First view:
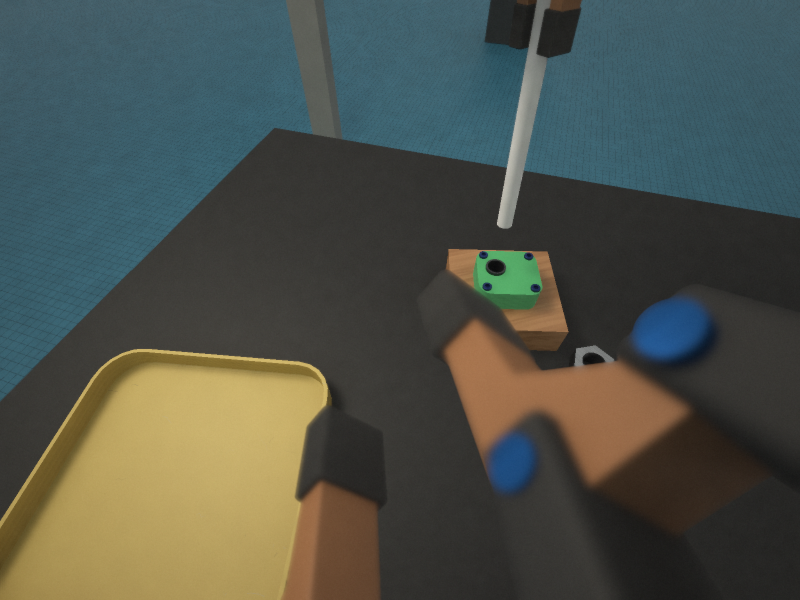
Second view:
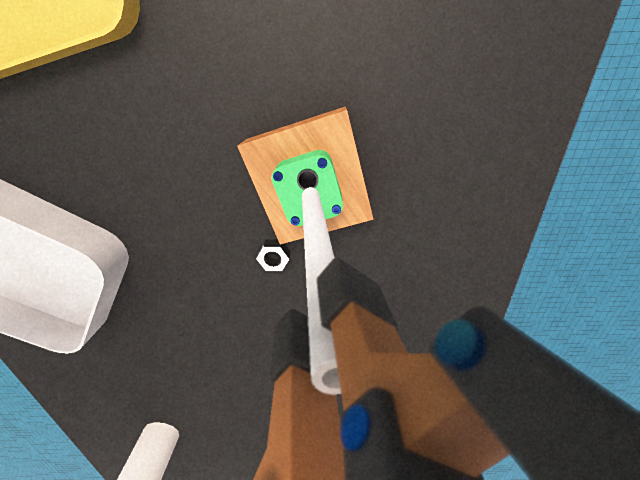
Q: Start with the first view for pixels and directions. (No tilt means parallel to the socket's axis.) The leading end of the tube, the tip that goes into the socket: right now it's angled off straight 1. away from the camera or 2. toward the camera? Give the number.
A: 2
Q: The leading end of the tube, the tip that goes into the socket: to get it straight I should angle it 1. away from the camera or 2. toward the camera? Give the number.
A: 1
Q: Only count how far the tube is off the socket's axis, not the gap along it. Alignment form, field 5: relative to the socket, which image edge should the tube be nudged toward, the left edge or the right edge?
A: Right edge
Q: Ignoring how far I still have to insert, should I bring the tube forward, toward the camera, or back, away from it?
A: I should bring it forward.
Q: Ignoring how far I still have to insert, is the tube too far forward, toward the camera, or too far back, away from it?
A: It's too far back.
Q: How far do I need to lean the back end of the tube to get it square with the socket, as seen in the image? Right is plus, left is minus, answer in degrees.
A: 3.5°
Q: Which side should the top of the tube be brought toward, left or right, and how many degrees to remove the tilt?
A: Right, 3.5°
